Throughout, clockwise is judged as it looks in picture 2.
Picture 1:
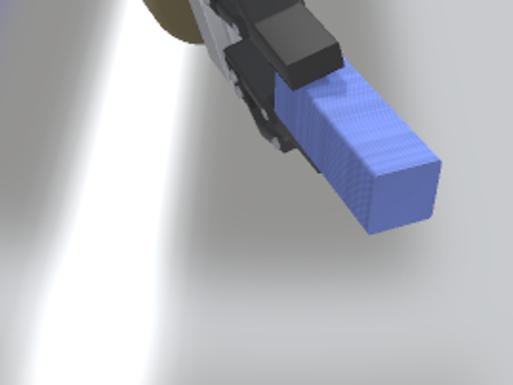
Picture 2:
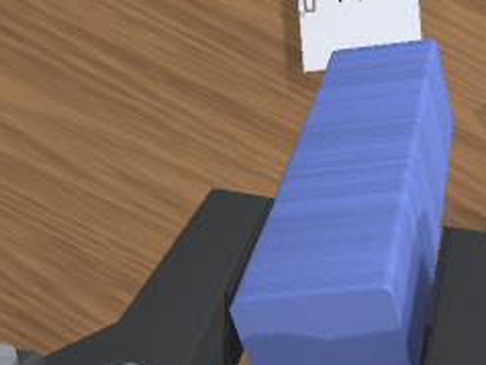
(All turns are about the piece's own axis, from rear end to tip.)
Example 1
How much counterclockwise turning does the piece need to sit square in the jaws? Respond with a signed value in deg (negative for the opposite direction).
-17
